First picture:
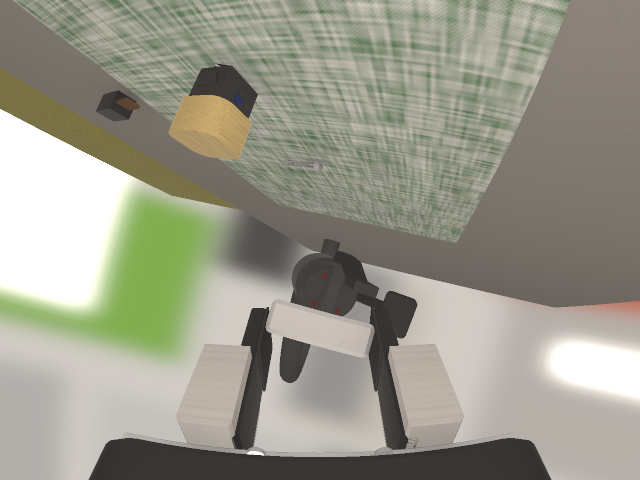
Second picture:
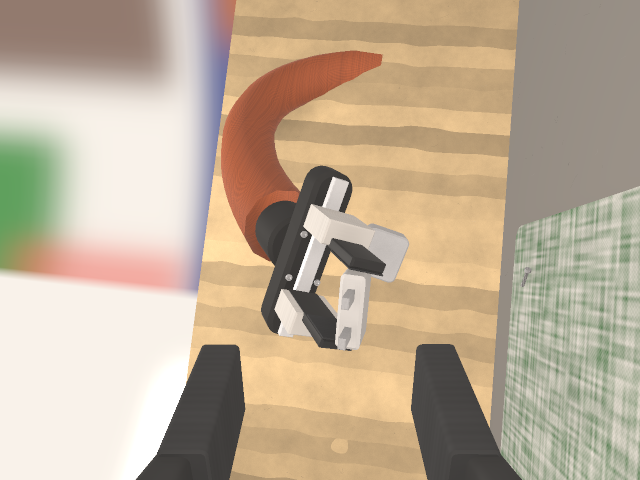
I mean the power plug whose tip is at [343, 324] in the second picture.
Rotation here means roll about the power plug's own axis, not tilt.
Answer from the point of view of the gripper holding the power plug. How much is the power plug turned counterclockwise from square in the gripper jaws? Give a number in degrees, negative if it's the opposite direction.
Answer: -15.4
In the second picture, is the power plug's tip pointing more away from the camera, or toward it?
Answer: Toward
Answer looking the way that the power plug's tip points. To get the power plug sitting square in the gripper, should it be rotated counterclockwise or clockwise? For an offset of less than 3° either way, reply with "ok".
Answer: Counterclockwise
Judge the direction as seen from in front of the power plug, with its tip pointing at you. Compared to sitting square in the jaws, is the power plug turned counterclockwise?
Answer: Yes
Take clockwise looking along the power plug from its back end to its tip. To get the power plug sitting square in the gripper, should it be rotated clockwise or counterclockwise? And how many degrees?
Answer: 15.4° counterclockwise
